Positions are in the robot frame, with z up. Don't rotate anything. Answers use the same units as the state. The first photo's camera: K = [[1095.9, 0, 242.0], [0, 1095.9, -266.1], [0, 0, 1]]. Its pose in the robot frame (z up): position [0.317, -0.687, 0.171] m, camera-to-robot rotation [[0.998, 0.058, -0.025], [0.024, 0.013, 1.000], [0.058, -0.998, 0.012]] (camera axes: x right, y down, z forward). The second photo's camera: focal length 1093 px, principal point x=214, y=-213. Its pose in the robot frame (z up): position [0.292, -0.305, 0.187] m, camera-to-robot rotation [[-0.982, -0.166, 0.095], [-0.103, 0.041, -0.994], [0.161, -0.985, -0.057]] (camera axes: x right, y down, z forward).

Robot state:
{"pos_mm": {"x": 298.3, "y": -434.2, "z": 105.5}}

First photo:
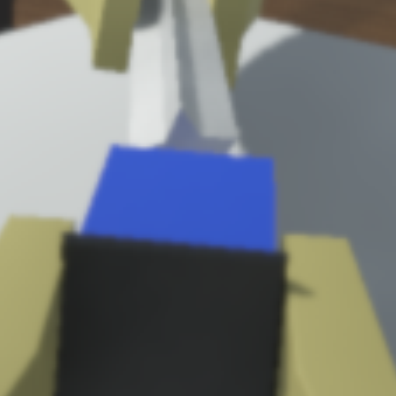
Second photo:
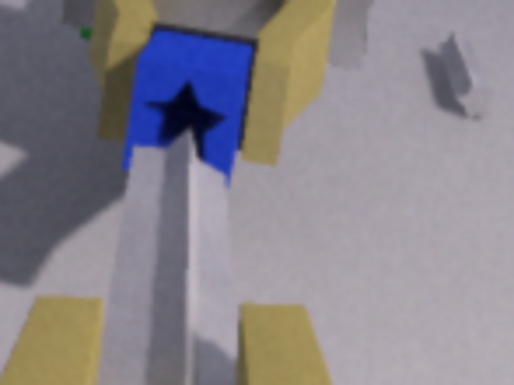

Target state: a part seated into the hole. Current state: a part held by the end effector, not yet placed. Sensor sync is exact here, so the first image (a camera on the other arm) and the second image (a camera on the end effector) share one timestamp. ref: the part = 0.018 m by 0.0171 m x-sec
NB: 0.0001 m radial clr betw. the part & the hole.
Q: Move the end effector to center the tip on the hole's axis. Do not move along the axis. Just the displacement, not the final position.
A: {"x": 2.0, "y": -0.1, "z": 1.3}
